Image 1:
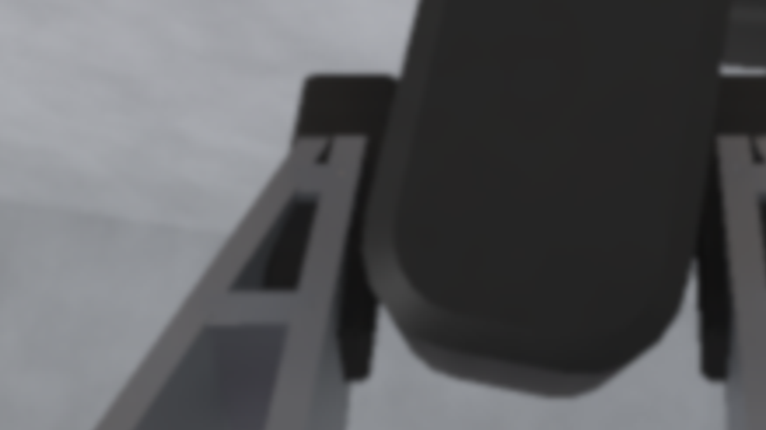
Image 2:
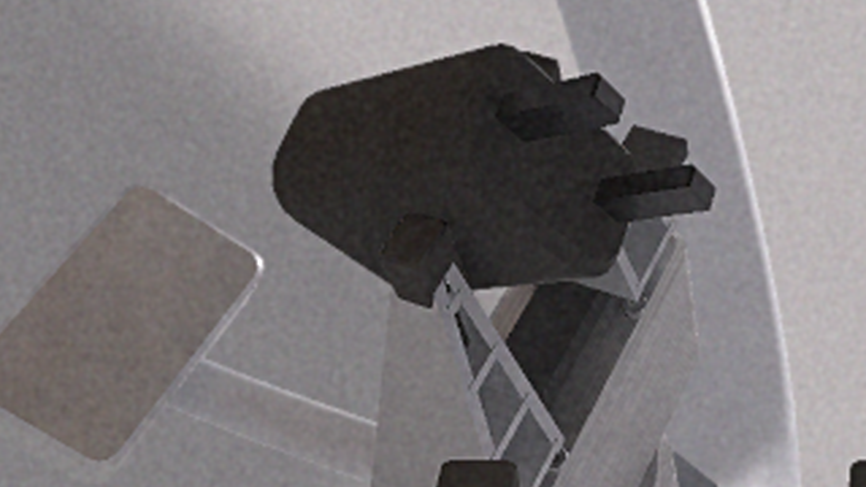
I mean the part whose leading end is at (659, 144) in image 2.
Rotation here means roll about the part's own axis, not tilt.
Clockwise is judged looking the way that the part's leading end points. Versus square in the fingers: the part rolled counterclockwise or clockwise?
clockwise

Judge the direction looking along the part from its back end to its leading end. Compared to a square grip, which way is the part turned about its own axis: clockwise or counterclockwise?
clockwise

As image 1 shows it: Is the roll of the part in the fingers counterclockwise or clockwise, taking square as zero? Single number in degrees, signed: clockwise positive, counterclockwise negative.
10

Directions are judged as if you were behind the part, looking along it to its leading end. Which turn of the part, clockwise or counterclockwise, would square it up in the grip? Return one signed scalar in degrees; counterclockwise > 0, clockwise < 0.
10

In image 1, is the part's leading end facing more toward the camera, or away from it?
away
